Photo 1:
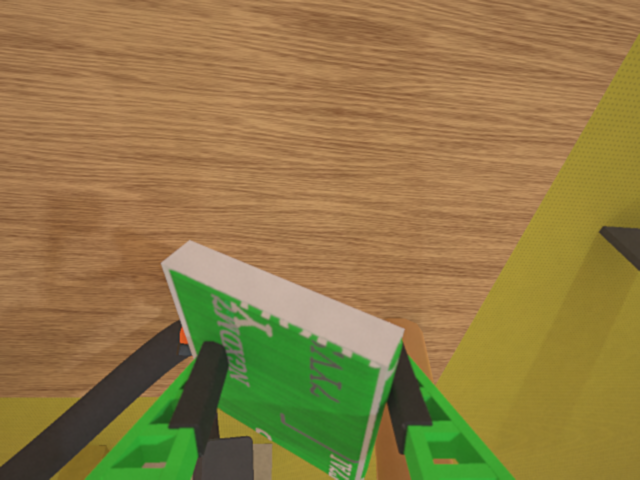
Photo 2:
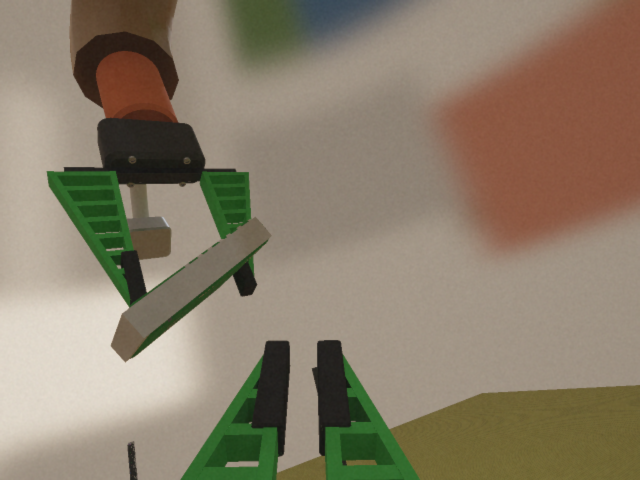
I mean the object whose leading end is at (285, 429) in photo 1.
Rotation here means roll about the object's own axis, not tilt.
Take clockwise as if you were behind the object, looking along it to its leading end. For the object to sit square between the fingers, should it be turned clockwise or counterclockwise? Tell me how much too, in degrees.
counterclockwise, 29°
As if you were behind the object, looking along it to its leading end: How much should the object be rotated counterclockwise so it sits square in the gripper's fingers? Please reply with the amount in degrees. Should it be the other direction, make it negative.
29
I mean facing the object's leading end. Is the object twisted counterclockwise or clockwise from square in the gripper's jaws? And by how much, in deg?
counterclockwise, 29°
